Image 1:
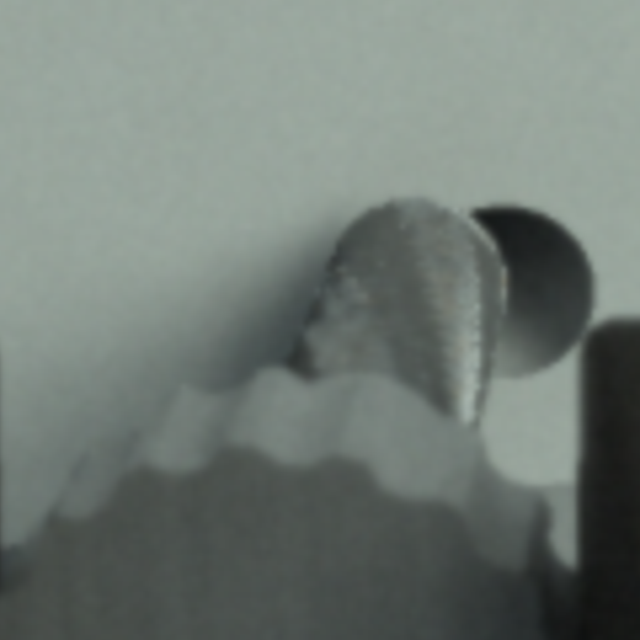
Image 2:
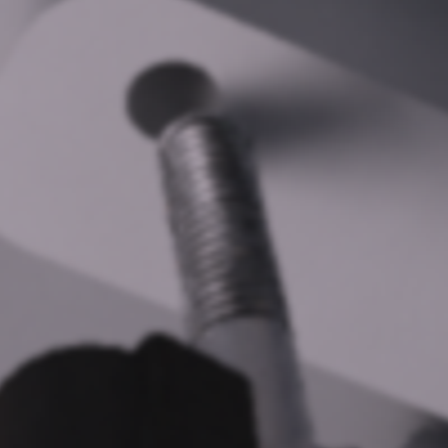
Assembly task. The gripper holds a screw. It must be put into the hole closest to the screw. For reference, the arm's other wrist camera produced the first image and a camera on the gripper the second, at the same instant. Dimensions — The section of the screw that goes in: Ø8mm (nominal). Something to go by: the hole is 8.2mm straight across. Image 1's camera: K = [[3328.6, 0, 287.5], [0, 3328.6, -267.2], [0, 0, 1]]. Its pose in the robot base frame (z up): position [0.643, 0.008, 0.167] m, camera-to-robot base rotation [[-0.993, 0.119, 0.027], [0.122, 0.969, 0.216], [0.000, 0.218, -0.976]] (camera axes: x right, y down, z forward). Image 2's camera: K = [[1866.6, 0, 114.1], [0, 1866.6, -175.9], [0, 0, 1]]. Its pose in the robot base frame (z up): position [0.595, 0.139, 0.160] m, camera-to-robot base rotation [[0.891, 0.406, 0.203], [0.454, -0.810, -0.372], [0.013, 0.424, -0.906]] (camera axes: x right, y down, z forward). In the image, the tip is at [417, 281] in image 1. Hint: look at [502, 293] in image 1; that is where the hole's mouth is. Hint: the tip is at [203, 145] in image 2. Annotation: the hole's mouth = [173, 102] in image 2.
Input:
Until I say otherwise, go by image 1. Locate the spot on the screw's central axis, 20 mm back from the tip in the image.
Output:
[366, 448]
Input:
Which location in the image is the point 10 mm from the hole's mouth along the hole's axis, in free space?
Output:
[517, 385]
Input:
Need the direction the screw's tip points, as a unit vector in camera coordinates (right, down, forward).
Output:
[0.14, -0.15, 0.98]
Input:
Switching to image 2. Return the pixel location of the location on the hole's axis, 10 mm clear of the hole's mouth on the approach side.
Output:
[179, 173]
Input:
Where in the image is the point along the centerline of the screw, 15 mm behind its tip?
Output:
[229, 278]
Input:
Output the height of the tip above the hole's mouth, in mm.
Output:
1.7
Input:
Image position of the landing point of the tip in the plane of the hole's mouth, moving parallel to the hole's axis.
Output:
[202, 133]
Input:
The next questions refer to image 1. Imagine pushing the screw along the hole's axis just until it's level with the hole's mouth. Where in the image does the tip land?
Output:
[416, 267]
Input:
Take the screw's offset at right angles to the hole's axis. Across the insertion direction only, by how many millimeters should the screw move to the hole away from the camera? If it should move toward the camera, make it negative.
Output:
+1.7 mm
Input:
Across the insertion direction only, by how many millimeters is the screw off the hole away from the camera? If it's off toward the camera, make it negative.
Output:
-1.7 mm
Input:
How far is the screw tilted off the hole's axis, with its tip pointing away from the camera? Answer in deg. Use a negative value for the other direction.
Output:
4.7
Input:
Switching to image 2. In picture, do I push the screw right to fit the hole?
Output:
No
